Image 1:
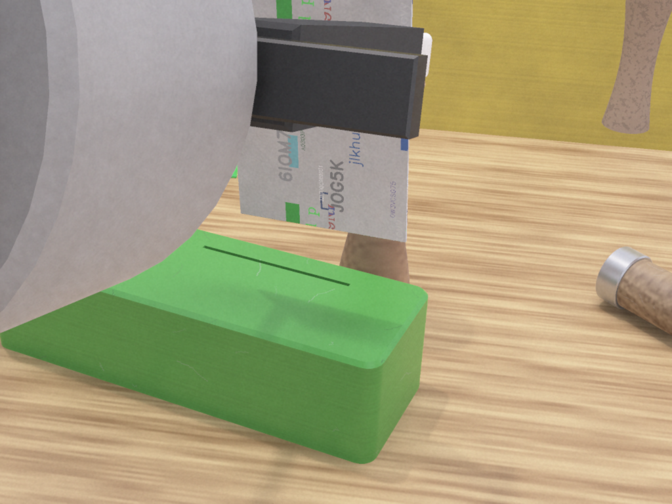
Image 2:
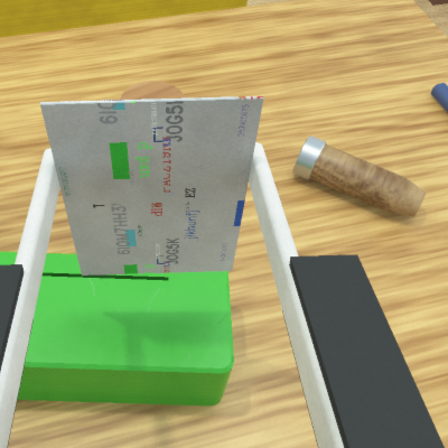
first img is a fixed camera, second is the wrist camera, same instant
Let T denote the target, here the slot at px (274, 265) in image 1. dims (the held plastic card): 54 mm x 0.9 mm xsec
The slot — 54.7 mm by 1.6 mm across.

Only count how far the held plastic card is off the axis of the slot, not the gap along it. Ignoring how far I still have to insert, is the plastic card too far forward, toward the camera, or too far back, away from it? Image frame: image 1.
It's too far forward.
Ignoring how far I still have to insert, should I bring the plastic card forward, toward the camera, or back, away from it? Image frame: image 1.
I should bring it back.
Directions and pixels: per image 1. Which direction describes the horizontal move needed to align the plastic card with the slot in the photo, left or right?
Left
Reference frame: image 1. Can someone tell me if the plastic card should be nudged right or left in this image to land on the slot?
It should be nudged left.
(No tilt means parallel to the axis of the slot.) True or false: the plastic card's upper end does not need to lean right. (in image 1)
false
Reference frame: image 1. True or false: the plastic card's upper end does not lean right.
true
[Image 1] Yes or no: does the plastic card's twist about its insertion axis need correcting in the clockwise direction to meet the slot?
Yes
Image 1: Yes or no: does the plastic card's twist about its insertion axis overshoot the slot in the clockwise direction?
No
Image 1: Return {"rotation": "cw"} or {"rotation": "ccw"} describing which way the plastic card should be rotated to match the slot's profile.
{"rotation": "cw"}
